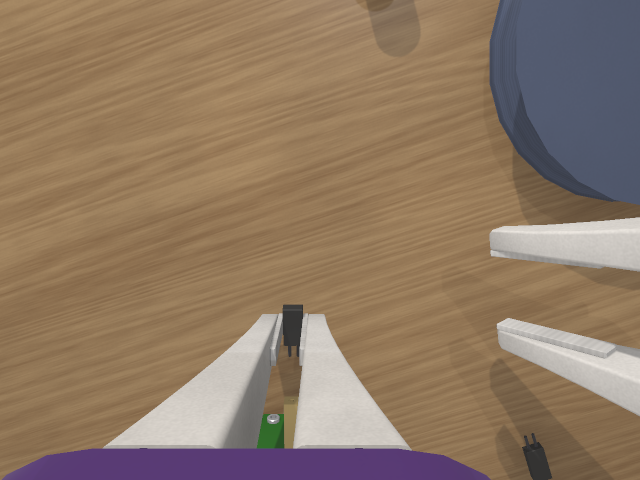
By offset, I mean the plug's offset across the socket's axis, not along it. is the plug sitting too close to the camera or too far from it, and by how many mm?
too far from the camera, 17.6 mm
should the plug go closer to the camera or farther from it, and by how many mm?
closer to the camera, 17.6 mm
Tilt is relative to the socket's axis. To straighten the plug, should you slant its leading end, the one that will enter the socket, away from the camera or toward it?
toward
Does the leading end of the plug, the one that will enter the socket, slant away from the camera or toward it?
away
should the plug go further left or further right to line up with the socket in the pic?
further right
